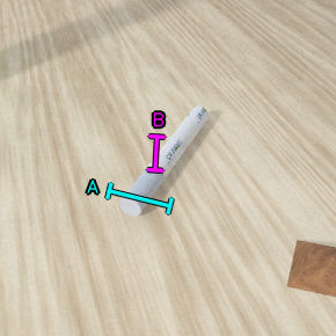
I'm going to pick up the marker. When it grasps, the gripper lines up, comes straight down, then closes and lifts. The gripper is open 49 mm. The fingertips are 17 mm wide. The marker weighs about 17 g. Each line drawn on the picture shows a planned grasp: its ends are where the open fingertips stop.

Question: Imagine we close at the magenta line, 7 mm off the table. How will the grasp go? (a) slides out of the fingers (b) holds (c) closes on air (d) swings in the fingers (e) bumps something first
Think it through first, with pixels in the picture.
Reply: Open fingertips: (157, 136) and (155, 170)
Way in: a finger hits the marker at (158, 160).
Answer: e
